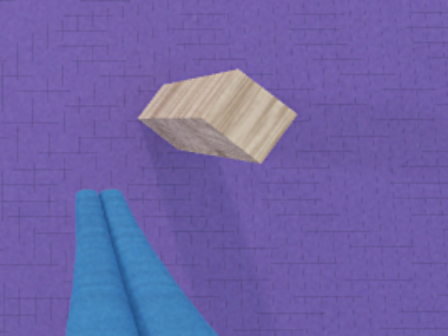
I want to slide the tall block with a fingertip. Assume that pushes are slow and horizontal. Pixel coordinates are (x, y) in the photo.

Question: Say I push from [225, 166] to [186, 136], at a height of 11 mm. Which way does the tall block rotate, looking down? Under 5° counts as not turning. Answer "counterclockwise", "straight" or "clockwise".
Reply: clockwise
